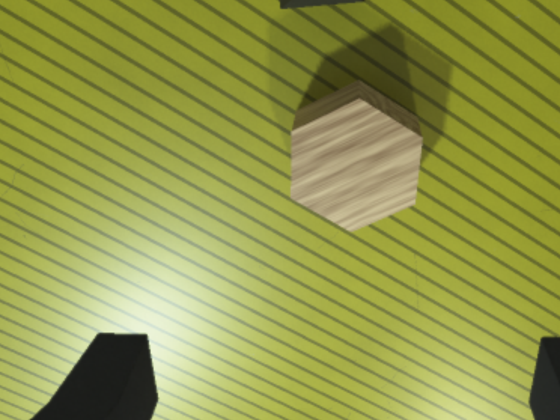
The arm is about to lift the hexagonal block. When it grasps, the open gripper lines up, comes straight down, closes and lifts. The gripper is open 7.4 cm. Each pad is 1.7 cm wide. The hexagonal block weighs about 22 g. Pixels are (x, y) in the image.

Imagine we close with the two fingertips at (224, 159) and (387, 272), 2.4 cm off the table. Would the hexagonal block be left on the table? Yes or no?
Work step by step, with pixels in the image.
Way in: clear.
Between the pads: nothing. They close 0.3 cm short of it.
Answer: Yes
